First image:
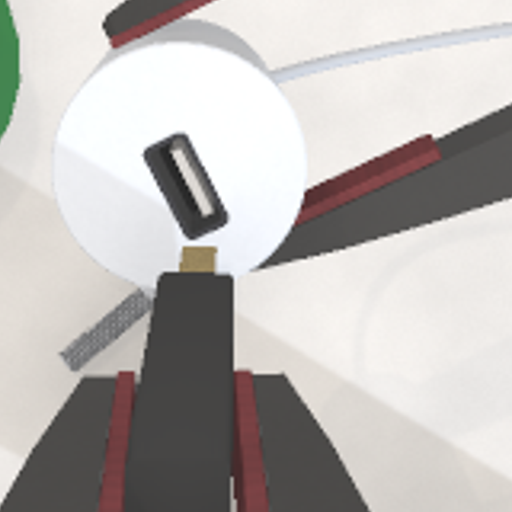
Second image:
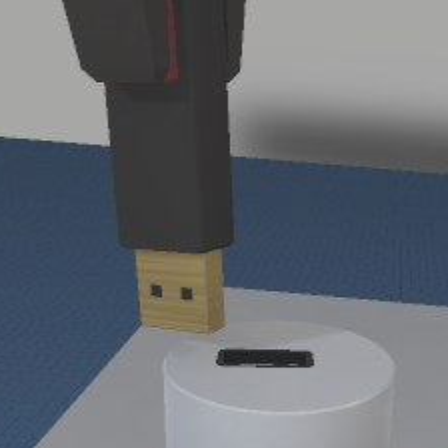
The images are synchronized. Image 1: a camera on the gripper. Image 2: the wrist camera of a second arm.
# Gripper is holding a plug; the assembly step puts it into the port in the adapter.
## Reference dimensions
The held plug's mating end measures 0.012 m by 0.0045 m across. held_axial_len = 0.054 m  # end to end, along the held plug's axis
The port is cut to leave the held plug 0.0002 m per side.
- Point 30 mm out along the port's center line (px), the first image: x=184, y=248
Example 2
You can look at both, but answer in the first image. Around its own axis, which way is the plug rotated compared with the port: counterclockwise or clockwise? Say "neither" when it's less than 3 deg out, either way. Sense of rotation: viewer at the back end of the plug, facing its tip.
Clockwise
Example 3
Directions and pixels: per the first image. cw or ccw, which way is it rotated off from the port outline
cw
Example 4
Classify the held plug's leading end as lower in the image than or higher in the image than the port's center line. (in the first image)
Lower
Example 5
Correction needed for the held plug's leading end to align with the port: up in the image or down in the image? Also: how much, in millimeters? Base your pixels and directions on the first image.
Up, 13 mm
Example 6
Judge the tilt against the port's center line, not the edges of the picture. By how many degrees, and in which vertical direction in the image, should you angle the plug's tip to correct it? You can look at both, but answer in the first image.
4.6° down
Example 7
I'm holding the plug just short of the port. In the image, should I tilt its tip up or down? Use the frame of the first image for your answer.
Down
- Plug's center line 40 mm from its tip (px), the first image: x=185, y=447
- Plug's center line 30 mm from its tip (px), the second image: x=168, y=115
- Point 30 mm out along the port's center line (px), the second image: x=269, y=147
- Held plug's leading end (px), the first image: x=199, y=288
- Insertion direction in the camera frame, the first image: [-0.08, -0.19, 0.98]
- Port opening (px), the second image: x=265, y=358
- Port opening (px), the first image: x=186, y=186
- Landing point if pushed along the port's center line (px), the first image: x=198, y=281
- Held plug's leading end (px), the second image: x=183, y=326
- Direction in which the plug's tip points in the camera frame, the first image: [-0.04, -0.27, 0.96]
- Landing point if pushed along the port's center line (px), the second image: x=183, y=345
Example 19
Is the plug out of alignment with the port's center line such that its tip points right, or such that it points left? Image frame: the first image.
Right
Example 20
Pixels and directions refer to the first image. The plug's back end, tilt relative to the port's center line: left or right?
Left
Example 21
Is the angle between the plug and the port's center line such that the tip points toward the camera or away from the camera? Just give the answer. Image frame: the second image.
Toward
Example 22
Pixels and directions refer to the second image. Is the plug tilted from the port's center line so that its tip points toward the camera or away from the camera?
Toward
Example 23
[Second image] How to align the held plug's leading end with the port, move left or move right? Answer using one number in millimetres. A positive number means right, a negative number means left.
12
